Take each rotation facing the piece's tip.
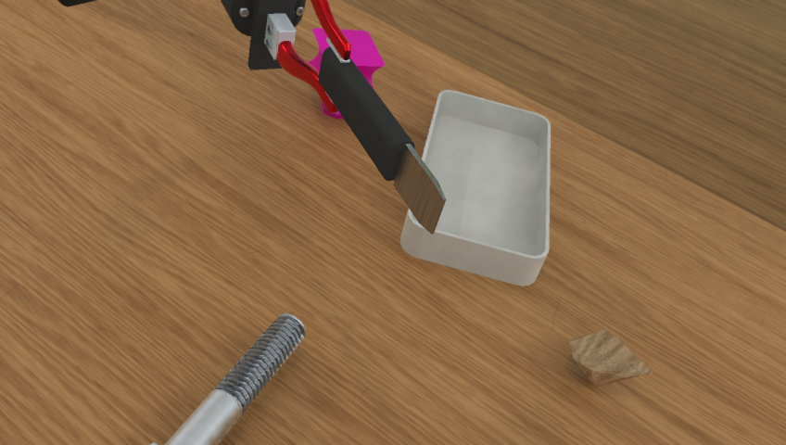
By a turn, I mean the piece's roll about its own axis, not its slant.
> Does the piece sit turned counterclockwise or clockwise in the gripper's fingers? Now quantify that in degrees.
0 degrees
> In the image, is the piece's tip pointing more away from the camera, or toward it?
Toward
